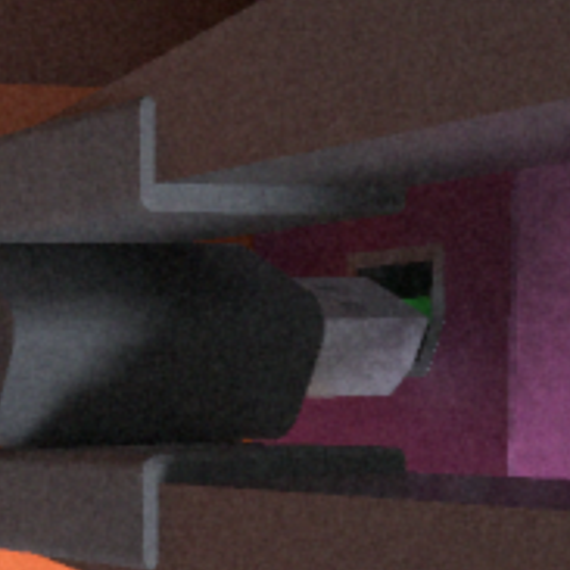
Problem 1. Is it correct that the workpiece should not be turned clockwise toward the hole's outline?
Yes

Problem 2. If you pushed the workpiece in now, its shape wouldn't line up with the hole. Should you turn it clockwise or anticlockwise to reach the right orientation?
Turn it anticlockwise.

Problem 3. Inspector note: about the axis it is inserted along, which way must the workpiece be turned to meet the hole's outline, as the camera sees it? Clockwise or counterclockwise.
counterclockwise

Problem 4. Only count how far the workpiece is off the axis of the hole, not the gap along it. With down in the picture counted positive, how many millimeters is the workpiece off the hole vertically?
2.0 mm

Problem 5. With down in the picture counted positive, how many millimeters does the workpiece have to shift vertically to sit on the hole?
-2.0 mm
